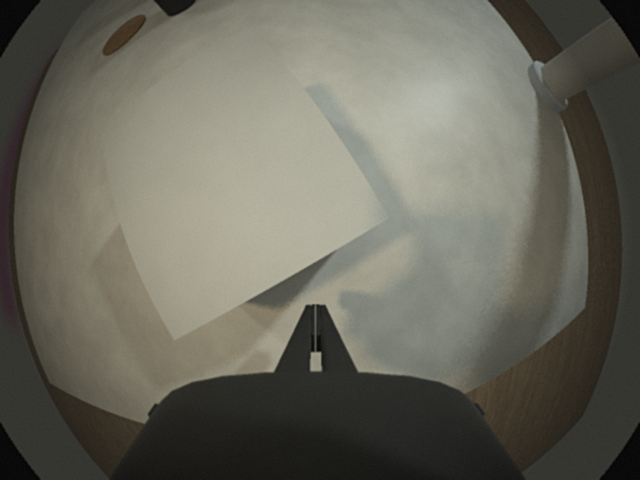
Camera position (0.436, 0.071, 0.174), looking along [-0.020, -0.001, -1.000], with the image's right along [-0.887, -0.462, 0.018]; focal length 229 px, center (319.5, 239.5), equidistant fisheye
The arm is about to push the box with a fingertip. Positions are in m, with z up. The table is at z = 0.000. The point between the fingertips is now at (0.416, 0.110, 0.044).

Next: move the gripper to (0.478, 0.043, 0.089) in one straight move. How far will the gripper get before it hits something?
About 0.027 m

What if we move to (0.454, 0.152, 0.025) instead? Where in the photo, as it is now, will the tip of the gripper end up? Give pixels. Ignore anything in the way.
(241, 327)

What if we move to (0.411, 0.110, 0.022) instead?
(323, 305)

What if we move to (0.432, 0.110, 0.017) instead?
(296, 290)

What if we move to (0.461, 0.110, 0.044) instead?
(249, 277)

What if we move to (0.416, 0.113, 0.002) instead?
(314, 298)

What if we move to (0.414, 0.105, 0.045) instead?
(323, 308)

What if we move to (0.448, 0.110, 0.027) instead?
(273, 282)
